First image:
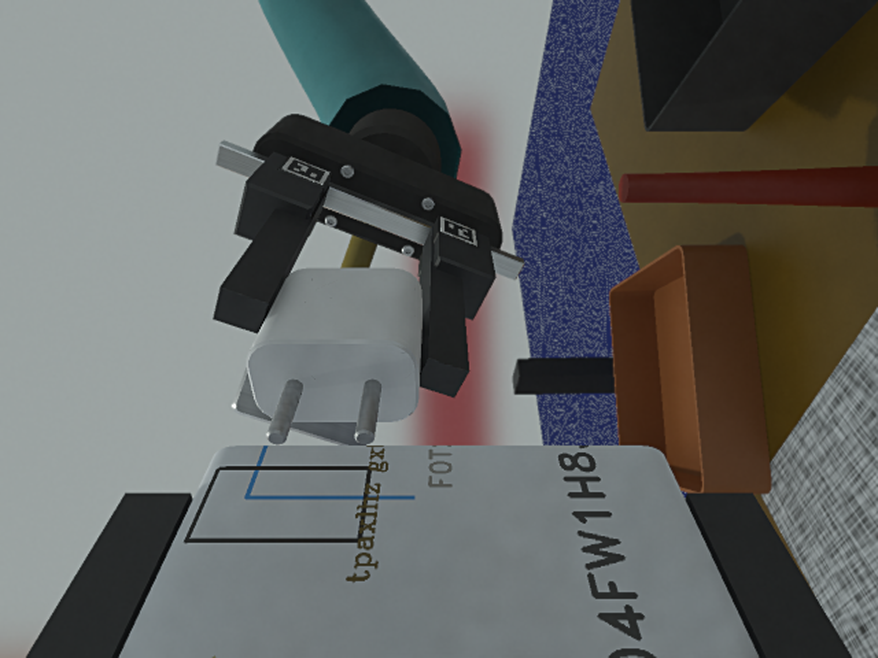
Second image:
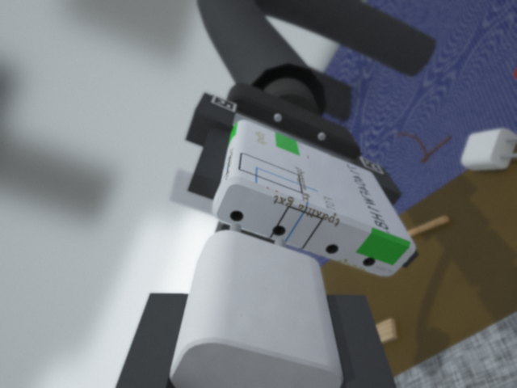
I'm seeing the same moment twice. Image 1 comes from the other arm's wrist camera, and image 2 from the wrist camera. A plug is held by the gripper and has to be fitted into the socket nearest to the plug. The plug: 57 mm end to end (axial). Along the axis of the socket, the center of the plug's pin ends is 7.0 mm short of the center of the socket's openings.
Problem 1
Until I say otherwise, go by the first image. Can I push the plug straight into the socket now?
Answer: Yes. It's lined up and straight, so guide it straight in.
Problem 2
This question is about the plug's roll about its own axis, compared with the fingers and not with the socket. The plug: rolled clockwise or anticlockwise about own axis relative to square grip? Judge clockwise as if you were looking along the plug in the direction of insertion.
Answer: Clockwise
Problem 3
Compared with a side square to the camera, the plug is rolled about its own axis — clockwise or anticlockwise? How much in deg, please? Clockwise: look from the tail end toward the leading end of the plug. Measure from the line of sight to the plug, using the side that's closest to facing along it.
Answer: Clockwise, 17 degrees
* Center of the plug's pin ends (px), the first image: (320, 438)
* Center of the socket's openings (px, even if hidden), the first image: (313, 462)
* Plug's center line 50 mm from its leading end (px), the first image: (351, 316)
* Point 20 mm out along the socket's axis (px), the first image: (329, 398)
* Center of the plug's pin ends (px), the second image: (258, 234)
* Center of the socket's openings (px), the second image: (258, 223)
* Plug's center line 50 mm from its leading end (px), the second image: (256, 356)
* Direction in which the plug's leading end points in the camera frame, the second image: [0.01, -0.54, 0.84]
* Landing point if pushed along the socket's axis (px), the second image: (258, 223)
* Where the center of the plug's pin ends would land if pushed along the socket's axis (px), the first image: (313, 463)
